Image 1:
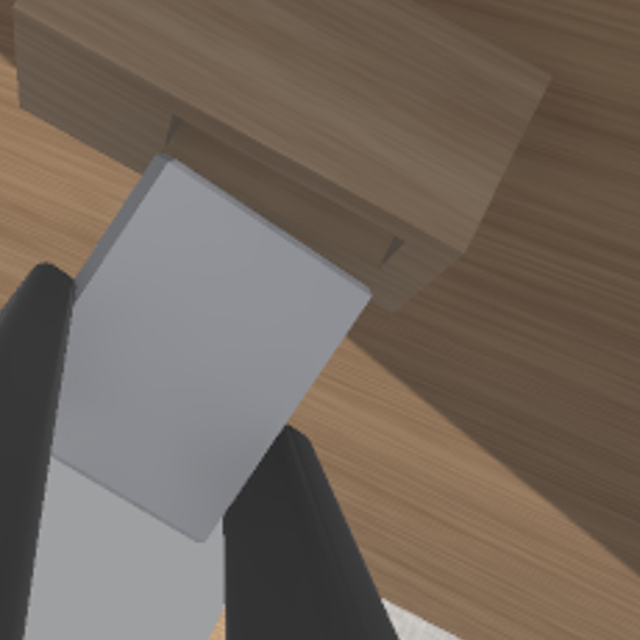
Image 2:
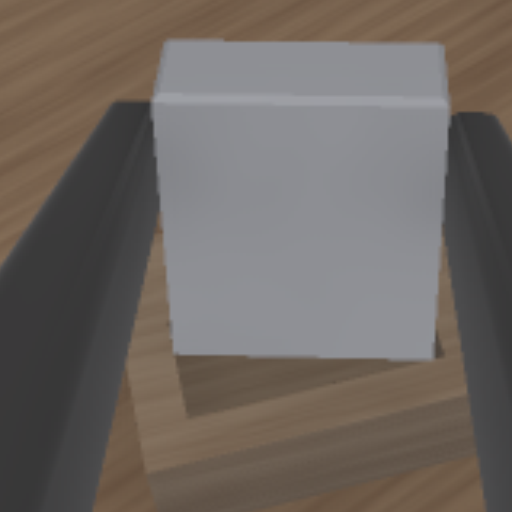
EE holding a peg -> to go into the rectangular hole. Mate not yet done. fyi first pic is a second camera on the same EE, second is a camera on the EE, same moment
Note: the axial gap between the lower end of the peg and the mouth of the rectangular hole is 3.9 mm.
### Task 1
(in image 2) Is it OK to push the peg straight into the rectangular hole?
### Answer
No. Swing the peg's rear end 21 degrees towards the camera, pivoting on its leading end. Turn it 16 degrees counterclockwise, as seen from its rear end. Then guide it straight in.

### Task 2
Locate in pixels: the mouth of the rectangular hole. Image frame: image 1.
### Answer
(278, 194)

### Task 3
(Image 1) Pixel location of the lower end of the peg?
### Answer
(265, 219)

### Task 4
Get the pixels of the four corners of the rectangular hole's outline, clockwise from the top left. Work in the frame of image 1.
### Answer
(172, 113), (405, 241), (377, 270), (163, 151)

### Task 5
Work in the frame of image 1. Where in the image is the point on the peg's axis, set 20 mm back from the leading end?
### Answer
(180, 345)

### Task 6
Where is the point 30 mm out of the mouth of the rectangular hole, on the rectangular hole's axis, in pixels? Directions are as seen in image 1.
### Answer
(168, 390)

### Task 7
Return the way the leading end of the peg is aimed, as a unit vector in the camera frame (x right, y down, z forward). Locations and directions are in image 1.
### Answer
[0.55, -0.83, -0.07]

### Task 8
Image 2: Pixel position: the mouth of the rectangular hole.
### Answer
(305, 339)

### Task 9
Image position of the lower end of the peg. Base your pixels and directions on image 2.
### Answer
(304, 326)

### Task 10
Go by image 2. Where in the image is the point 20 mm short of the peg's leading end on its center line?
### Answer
(303, 207)

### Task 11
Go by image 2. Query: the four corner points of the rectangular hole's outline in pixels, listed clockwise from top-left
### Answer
(167, 321), (414, 264), (444, 356), (187, 419)

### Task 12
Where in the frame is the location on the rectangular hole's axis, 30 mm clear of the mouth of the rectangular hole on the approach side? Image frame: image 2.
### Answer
(306, 234)

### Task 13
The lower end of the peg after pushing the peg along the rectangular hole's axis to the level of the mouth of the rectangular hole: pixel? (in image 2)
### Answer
(304, 338)

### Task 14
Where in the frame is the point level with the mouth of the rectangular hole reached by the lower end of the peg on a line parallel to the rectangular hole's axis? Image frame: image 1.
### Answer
(278, 195)
